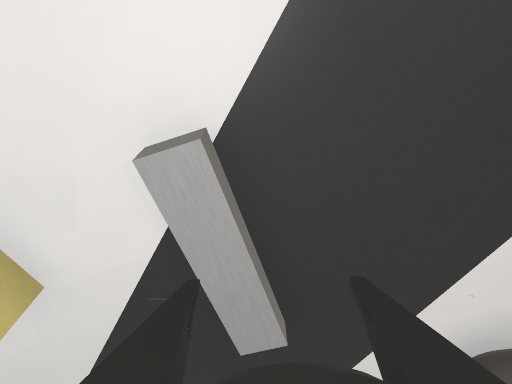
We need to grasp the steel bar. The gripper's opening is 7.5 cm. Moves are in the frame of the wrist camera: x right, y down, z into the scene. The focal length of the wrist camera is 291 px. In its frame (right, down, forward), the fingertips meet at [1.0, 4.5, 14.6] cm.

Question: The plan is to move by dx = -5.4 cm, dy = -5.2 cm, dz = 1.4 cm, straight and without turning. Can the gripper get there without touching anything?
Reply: Yes.

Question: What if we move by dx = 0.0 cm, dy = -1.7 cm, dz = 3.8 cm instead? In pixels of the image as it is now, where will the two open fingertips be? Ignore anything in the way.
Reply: [211, 238] and [330, 235]

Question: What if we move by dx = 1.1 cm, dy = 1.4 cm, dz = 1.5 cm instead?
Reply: [224, 301] and [360, 298]

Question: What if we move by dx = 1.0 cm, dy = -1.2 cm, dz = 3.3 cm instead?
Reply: [227, 247] and [348, 245]

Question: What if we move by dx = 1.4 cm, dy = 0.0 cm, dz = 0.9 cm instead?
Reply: [229, 278] and [369, 275]

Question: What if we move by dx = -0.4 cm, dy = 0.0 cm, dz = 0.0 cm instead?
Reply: [191, 283] and [340, 280]
